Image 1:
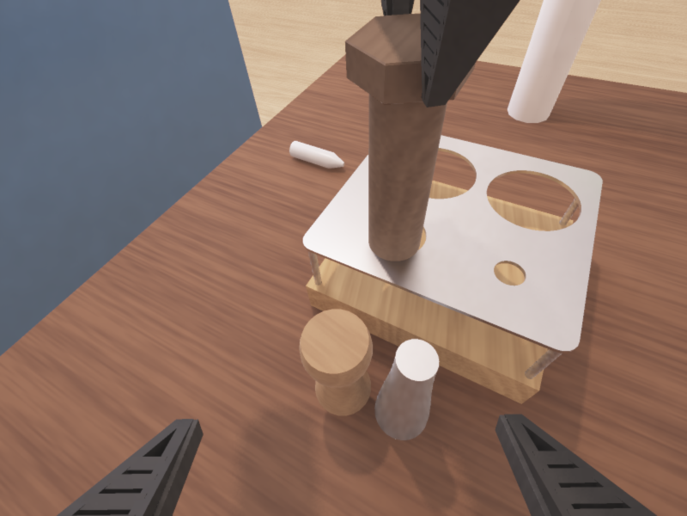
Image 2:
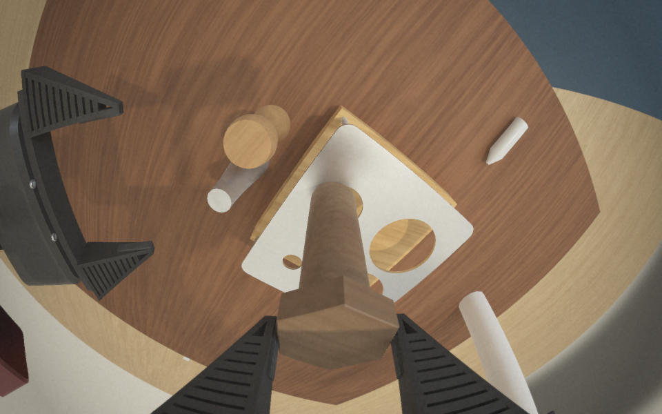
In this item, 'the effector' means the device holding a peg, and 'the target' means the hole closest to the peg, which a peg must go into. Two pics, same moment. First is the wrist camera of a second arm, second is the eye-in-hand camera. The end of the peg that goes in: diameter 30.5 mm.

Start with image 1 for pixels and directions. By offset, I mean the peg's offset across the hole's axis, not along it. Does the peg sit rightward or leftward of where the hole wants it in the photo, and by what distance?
Leftward, 2.3 mm

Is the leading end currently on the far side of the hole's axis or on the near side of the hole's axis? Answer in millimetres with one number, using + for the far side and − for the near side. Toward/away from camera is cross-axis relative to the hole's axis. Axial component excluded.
-6.0

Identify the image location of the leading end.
[394, 240]

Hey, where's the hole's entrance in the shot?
[398, 233]

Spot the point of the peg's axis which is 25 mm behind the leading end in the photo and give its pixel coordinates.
[396, 210]

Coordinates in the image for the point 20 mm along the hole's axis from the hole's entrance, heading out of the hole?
[401, 209]

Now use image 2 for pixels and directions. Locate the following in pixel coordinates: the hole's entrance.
[339, 206]

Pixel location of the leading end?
[332, 202]

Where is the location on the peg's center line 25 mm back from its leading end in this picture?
[333, 221]

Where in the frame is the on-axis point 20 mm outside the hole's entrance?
[340, 222]

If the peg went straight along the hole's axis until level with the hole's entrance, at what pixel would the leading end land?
[332, 201]

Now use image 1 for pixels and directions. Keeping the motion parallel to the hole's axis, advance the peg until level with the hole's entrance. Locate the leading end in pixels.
[394, 241]

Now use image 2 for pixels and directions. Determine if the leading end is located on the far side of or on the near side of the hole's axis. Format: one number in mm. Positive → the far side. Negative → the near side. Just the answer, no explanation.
-4.2

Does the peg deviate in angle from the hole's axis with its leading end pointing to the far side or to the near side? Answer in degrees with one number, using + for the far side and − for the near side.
0
